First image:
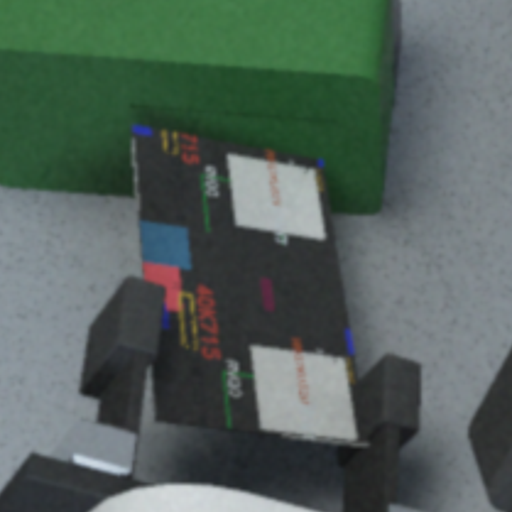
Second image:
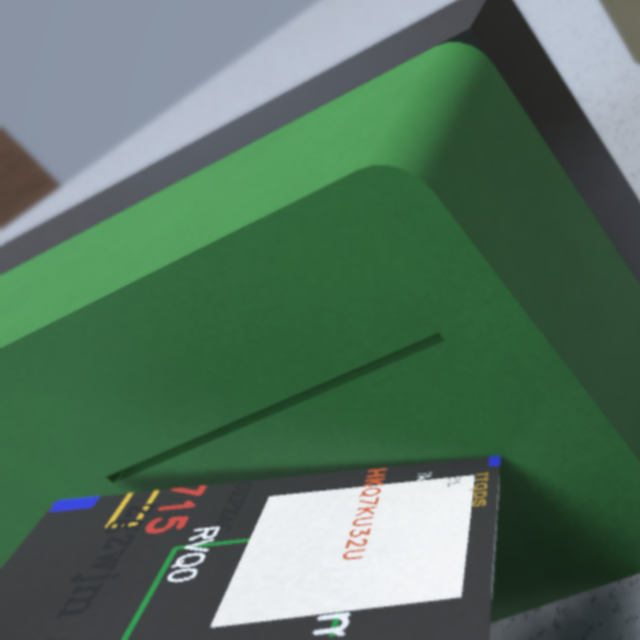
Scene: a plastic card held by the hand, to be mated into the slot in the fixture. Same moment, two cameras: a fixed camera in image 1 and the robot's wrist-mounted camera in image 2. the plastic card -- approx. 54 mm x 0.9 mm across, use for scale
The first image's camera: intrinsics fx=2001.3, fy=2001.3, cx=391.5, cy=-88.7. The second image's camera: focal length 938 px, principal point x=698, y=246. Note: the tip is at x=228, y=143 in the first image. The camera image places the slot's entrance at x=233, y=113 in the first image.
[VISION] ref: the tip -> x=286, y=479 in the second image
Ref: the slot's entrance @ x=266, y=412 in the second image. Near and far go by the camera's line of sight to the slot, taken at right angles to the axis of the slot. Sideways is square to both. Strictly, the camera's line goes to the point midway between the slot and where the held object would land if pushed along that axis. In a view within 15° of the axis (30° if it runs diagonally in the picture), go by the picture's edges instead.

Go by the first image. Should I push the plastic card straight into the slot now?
No. Tilt the plastic card's rear end 13 degrees left and 10 degrees to the far side, pivoting on its tip. Roll it 27 degrees counterclockwise, as seen from its rear end. Shift the plastic card 7.8 mm to the near side. Then slide it straight in.
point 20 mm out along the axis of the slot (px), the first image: x=222, y=181
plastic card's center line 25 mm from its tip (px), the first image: x=238, y=220
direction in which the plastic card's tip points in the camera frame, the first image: [-0.15, -0.70, 0.70]
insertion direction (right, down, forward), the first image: [0.09, -0.79, 0.60]
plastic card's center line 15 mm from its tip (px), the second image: x=253, y=555
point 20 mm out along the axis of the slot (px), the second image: x=196, y=539
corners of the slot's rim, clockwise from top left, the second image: x=110, y=474, x=432, y=335, x=438, y=343, x=118, y=481
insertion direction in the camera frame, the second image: [0.00, -0.55, 0.84]
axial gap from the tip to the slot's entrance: 4.4 mm
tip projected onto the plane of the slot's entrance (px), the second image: x=298, y=454
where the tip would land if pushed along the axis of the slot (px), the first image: x=231, y=128
